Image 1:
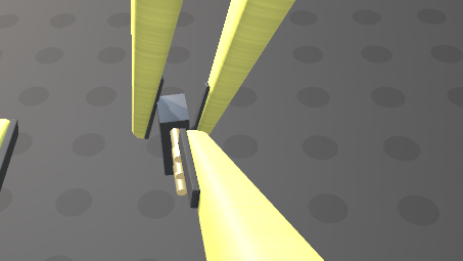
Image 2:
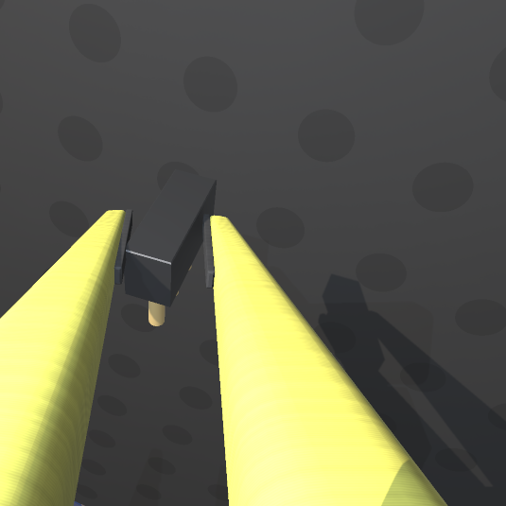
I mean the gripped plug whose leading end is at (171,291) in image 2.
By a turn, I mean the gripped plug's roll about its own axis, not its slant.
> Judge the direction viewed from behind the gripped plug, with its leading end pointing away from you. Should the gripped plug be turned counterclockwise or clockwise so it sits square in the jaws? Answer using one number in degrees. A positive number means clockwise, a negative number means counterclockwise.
-19.3

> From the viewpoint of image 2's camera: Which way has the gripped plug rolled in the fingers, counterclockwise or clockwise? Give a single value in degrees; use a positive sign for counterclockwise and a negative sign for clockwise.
-19.3

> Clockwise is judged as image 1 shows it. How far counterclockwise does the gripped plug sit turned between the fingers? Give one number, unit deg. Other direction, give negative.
+19.3

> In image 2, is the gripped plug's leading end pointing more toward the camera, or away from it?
Away

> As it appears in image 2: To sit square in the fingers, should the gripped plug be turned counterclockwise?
Yes
